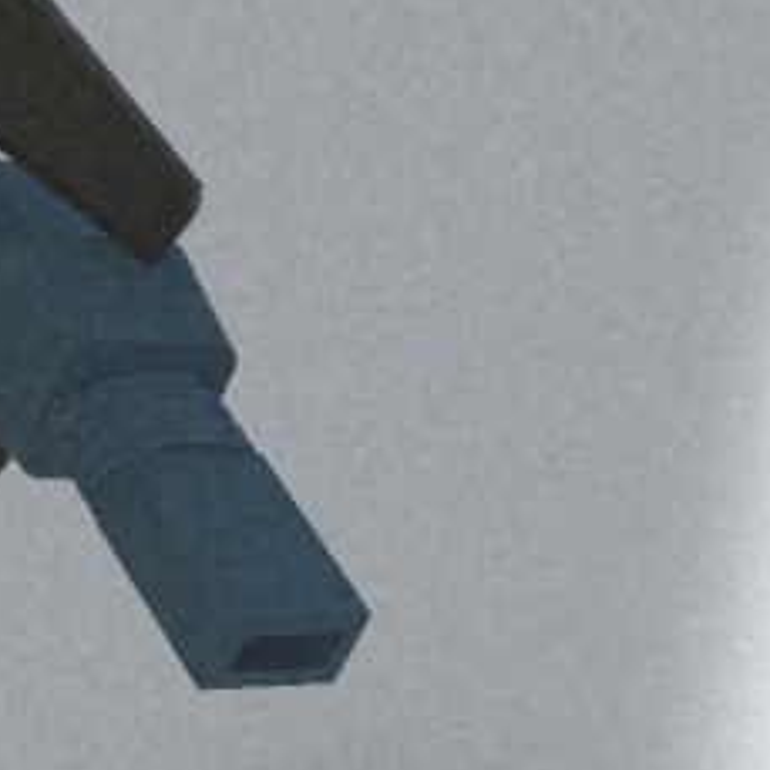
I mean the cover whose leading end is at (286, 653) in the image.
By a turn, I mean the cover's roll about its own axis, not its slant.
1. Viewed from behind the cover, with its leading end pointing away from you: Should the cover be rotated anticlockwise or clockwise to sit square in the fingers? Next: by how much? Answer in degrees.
14.9° anticlockwise

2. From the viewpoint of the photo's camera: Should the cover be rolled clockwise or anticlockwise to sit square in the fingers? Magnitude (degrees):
14.9° clockwise

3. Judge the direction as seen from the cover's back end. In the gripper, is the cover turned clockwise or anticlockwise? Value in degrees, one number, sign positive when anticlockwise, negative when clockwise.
-14.9
